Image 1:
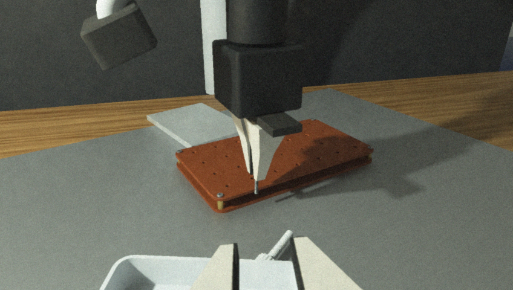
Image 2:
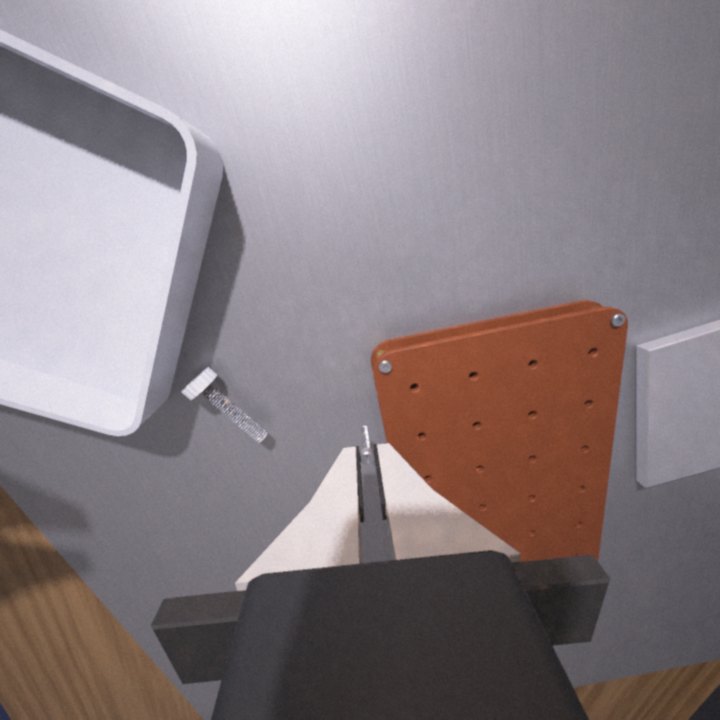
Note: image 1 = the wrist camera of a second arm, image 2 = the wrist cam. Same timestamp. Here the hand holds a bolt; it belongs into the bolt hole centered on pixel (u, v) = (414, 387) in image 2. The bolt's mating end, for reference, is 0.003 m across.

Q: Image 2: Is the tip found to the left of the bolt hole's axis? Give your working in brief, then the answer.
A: Tip at (364, 428), bolt hole at (414, 387)
Gap along the axis ≈ 1.4 mm
Pushed straight in, it lands at (364, 426)
Its miss has a component of 58.3 px to the left
Scale that way ≈ 2.35 px/mm
Offset = 58.3 / 2.35 = 24.8 mm
Answer: yes

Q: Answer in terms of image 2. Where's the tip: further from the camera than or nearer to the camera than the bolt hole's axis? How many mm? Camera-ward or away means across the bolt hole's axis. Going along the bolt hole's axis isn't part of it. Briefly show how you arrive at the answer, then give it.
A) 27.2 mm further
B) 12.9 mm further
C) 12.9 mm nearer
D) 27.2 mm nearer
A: Image 2: tip at (364, 428), bolt hole at (414, 387)
Image 1: tip at (256, 193), bolt hole at (228, 185)
Let g be the gap along the axis, d the offset away from image 2's camera, and s the offset to the right in image 2
s ≈ -24.8 mm
In image 2 it looks 7.6 mm out along the axis: 0.5 g + 0.85 d + 0.16 s = 7.6
In image 1 it looks -7.0 mm out along the axis: 0.85 g + 0.26 d + 0.46 s = -7.0
Solving: g = 1.2 mm, d = 12.9 mm
Answer: B
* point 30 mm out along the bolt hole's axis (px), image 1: (226, 154)
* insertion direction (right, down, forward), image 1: [0.00, 0.90, 0.43]
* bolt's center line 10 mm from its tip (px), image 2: (365, 442)
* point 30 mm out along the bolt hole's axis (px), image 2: (433, 429)
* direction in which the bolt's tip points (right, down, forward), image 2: [-0.04, -0.38, 0.92]
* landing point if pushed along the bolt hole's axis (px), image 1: (256, 194)

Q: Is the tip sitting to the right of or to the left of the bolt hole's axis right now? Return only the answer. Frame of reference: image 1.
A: right
